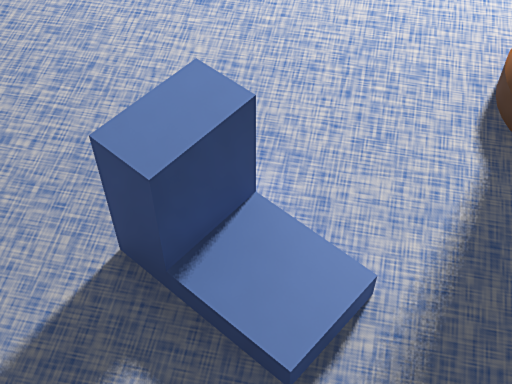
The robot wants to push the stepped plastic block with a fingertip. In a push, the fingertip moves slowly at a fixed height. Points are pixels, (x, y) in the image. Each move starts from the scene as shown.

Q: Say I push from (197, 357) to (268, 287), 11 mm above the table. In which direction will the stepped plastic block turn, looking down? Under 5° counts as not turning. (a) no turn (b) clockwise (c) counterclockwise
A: c

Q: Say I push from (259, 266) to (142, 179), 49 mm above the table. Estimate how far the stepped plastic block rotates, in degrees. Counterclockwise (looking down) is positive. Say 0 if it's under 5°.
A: -40

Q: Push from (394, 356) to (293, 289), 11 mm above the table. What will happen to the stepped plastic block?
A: It slides along with almost no turn.
